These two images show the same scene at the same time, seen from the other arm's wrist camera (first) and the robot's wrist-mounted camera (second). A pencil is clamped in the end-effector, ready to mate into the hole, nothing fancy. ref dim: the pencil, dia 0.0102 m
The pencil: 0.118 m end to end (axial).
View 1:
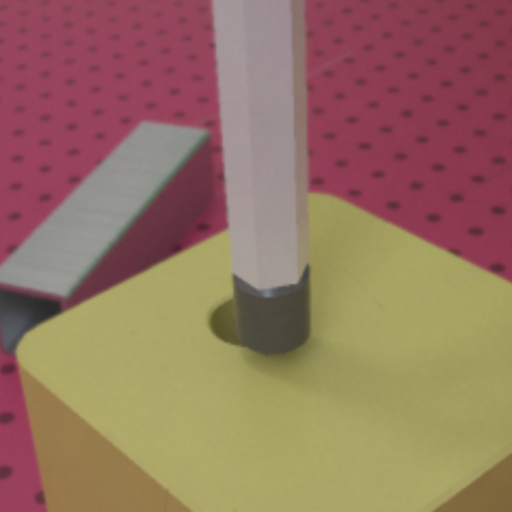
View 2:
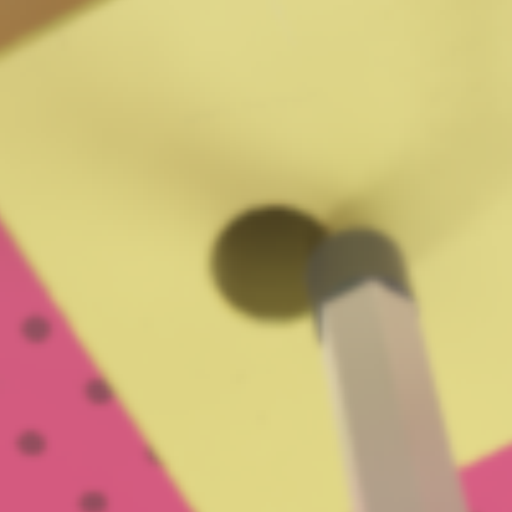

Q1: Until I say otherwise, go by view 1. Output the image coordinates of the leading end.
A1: (273, 334)
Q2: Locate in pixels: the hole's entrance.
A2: (254, 317)
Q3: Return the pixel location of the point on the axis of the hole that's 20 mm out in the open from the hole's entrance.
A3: (248, 195)
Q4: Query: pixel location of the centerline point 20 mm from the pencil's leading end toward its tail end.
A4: (268, 213)
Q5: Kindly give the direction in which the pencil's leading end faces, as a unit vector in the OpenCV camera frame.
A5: [0.10, 0.76, 0.64]
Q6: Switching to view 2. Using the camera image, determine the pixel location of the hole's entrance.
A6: (274, 266)
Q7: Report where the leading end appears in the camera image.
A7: (355, 269)
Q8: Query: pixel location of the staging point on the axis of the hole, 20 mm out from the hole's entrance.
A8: (277, 363)
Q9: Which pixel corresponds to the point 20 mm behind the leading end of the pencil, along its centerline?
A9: (378, 371)
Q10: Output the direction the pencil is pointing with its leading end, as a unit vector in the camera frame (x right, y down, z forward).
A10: [-0.07, -0.59, 0.81]
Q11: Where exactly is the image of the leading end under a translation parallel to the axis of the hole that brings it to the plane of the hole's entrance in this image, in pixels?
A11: (354, 257)
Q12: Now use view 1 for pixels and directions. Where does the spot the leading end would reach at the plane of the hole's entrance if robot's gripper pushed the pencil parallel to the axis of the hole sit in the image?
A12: (274, 349)
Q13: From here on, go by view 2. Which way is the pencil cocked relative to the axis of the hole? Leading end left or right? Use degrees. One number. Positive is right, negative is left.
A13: -4
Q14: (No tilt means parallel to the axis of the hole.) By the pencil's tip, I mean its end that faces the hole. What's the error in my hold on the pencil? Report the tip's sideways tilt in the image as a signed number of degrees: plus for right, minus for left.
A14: -4°
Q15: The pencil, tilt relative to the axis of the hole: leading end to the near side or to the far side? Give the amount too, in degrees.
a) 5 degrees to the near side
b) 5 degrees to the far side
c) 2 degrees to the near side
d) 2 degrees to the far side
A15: c
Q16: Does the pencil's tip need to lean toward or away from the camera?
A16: It needs to lean away from the camera.
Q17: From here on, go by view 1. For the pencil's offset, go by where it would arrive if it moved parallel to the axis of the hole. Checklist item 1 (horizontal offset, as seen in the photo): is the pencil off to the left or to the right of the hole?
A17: Right
